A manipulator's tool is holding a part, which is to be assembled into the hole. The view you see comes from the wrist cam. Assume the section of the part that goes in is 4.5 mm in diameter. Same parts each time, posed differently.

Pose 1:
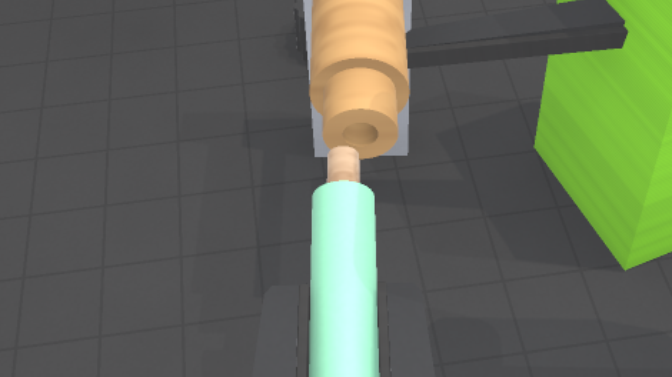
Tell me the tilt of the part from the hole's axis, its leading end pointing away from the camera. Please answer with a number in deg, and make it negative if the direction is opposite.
-6
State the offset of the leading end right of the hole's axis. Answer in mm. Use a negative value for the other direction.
-2.5
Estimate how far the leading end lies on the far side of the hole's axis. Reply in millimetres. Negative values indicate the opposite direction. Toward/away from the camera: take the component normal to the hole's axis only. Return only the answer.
0.4

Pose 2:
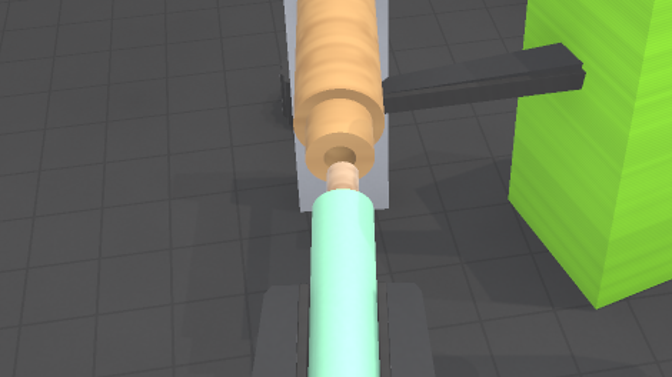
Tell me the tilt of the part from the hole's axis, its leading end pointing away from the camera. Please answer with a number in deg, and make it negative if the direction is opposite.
-3
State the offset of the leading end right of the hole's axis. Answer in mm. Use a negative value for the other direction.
0.4
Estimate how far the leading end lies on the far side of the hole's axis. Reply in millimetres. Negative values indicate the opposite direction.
-7.0

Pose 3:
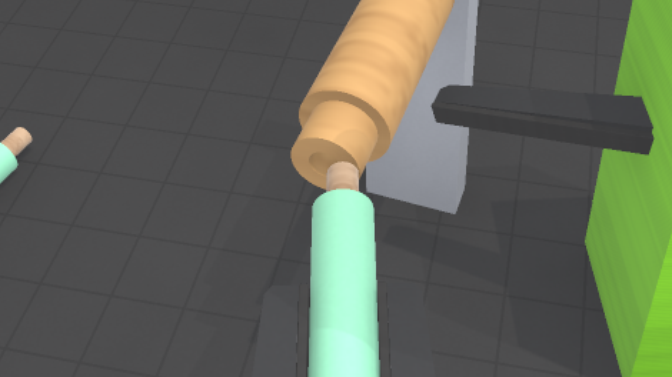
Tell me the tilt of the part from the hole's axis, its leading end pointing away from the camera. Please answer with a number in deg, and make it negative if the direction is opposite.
8
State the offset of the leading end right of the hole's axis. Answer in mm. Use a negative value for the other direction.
2.7
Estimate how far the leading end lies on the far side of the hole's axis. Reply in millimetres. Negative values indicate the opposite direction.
-2.5

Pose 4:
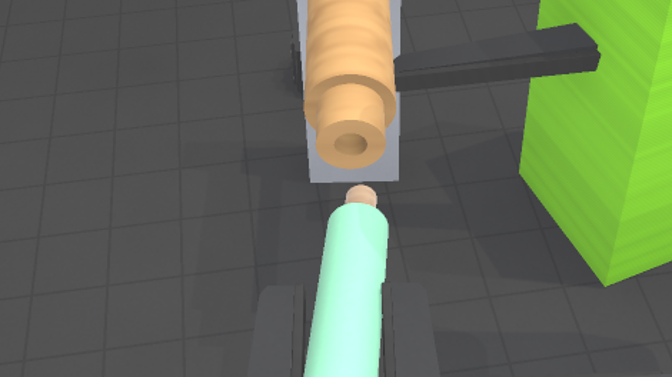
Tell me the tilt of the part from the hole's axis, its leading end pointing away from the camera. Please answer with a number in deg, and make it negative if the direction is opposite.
12
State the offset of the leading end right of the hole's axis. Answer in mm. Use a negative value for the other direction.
1.5
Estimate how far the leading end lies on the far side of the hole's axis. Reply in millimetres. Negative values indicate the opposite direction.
-0.6

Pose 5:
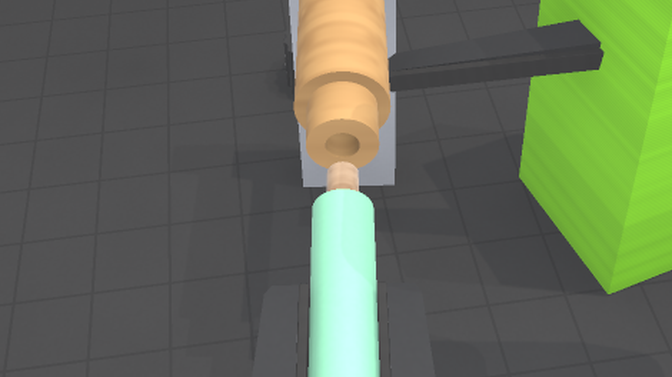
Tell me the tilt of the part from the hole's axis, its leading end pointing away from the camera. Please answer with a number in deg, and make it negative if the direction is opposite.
0
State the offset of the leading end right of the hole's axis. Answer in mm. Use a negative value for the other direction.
0.0
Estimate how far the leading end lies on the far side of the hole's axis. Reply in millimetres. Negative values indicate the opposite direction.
0.0

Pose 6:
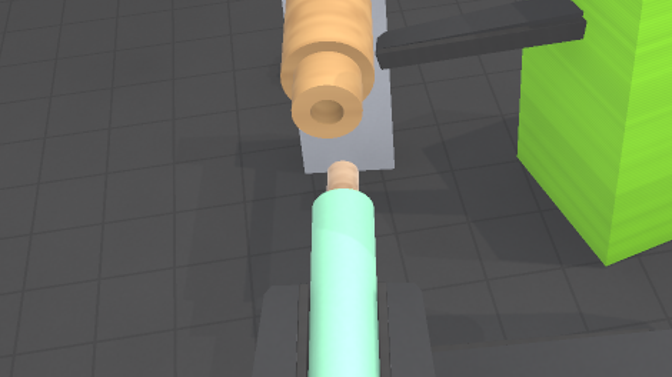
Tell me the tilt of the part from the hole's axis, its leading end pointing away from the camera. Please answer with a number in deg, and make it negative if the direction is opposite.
-2
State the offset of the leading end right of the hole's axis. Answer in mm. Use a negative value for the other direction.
2.4
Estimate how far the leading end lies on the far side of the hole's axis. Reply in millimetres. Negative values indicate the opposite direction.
0.9

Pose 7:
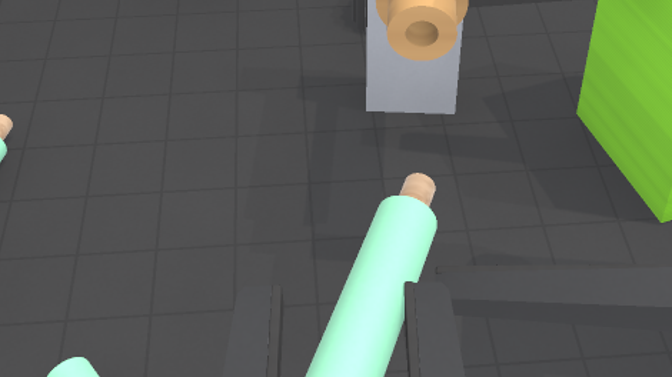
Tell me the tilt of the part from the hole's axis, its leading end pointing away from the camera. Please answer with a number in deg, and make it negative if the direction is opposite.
4
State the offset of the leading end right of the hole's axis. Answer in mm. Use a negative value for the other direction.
-0.3
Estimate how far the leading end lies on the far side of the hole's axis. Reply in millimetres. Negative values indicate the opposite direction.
9.7

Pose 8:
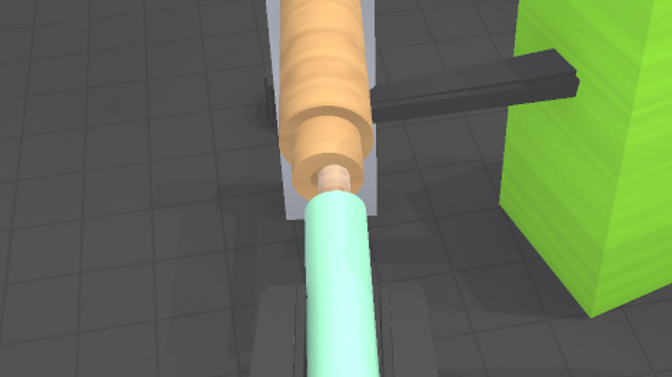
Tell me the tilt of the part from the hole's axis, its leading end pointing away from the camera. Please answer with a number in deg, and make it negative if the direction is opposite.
0
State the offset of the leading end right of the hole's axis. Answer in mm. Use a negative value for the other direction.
0.9
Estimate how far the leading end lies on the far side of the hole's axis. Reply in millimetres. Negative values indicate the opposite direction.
-4.7
